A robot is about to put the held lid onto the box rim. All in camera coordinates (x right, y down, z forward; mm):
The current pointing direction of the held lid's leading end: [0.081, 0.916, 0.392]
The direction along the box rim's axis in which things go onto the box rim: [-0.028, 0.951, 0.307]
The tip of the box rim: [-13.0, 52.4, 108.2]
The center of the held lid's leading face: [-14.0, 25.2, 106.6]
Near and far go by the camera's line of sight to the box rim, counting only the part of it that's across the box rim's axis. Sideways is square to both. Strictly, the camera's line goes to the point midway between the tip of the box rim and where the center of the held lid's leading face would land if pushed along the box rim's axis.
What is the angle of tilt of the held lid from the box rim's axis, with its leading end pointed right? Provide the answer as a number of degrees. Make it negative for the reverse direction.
7

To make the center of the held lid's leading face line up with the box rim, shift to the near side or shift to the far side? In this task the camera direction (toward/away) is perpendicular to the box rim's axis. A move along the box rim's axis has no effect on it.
near side

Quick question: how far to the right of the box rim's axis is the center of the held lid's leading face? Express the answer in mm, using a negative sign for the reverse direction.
-0.9

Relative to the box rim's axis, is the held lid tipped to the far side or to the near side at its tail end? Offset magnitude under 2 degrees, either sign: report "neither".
near side
